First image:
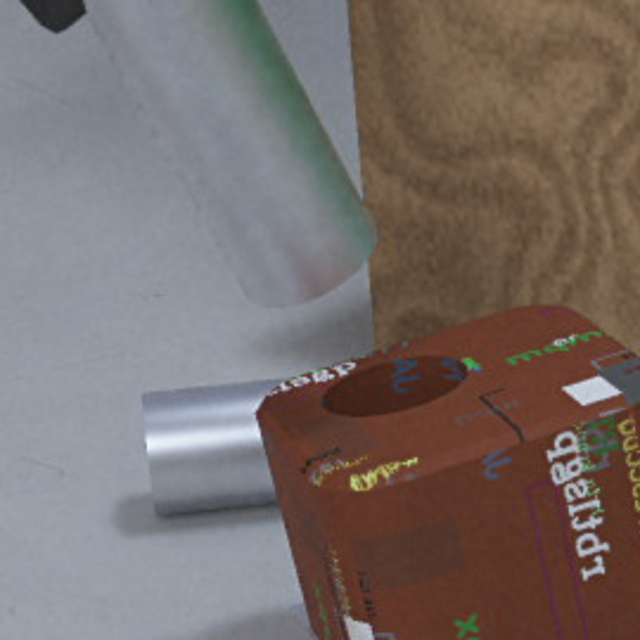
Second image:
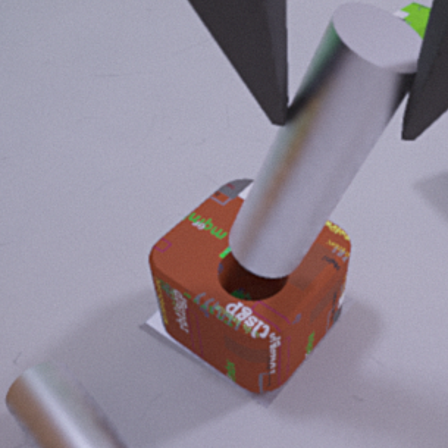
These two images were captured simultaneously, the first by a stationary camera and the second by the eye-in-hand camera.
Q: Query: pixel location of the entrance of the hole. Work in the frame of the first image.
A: (394, 385)
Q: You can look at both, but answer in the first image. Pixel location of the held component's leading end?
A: (310, 259)
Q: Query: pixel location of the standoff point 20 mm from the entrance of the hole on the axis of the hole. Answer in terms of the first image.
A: (357, 227)
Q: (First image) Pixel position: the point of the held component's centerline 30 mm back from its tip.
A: (196, 51)
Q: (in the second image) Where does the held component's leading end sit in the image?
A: (266, 245)
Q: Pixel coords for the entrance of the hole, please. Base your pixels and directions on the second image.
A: (253, 271)
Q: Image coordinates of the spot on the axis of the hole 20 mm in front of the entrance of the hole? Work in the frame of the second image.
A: (252, 219)
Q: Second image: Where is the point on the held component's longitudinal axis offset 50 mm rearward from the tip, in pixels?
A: (358, 77)
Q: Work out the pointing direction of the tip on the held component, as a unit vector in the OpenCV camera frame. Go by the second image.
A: [-0.38, 0.60, 0.70]
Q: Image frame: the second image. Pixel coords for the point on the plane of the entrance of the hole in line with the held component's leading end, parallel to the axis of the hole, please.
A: (266, 289)
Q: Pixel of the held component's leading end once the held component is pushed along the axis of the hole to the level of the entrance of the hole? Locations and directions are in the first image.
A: (343, 395)
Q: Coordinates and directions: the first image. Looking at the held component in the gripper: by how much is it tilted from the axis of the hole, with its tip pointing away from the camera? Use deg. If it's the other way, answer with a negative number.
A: 14
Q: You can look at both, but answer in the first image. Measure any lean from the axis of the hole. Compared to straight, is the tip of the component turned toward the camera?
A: No
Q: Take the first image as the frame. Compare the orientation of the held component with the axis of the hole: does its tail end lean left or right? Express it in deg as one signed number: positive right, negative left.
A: -13
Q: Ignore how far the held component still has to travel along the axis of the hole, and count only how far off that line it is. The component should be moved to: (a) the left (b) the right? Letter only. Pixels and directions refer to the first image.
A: b
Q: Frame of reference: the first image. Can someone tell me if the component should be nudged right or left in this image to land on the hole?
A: It should be nudged right.
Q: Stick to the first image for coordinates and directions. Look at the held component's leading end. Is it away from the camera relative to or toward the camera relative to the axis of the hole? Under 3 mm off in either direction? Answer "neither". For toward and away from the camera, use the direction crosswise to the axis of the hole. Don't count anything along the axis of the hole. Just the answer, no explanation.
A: neither
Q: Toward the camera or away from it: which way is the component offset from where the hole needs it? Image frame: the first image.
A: Away
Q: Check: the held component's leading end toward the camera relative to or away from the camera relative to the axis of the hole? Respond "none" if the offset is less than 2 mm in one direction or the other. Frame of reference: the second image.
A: toward
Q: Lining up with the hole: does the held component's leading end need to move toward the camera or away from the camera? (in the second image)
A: away
